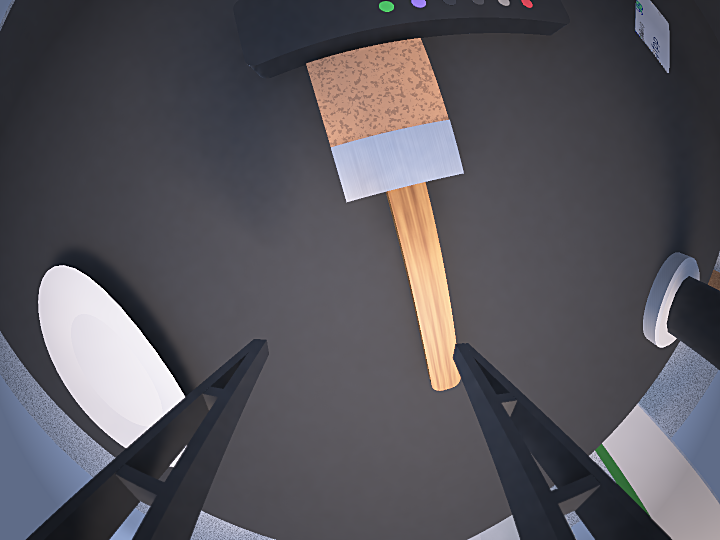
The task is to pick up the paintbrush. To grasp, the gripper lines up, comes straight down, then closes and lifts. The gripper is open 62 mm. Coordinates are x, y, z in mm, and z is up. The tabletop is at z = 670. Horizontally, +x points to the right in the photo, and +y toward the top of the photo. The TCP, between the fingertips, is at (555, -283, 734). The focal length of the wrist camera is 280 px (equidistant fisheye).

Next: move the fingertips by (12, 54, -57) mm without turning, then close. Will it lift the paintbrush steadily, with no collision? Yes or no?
Yes
